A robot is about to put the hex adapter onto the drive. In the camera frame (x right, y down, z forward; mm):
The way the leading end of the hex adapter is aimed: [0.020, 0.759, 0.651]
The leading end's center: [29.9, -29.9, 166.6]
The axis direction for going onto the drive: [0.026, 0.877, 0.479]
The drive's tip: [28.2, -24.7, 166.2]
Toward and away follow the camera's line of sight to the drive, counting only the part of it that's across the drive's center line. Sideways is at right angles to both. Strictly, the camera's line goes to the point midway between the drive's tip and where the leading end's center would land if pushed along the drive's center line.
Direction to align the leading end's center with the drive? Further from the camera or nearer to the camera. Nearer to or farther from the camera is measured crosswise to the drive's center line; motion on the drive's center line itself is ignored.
nearer
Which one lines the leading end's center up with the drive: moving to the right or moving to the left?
left
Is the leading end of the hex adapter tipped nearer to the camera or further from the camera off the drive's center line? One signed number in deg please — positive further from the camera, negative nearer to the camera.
12
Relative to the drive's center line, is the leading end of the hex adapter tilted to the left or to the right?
left
